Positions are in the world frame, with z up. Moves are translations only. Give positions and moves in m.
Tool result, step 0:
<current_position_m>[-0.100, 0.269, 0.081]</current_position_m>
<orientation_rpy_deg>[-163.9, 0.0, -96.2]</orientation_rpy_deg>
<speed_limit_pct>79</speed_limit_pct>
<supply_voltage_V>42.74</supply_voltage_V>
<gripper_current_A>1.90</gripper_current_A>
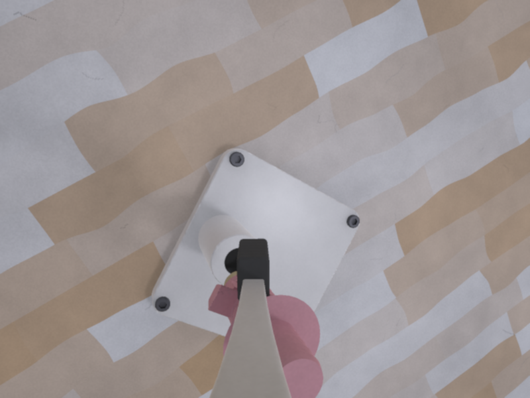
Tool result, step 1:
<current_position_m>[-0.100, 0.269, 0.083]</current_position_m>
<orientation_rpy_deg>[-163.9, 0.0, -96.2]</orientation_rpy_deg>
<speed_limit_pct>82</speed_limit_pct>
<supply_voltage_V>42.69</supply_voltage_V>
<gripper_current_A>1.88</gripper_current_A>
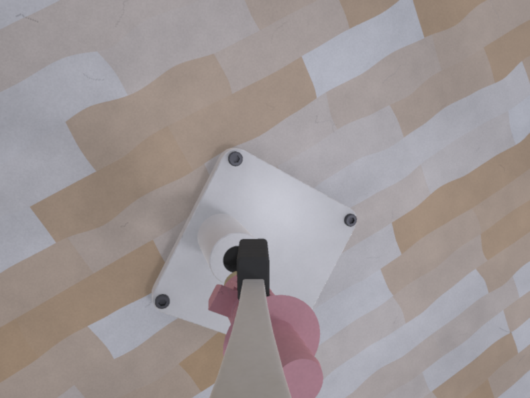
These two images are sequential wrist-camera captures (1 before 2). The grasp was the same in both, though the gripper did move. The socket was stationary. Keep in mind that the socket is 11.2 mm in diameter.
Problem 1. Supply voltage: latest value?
42.69 V

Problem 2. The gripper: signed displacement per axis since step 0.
[0.000, 0.000, 0.002]
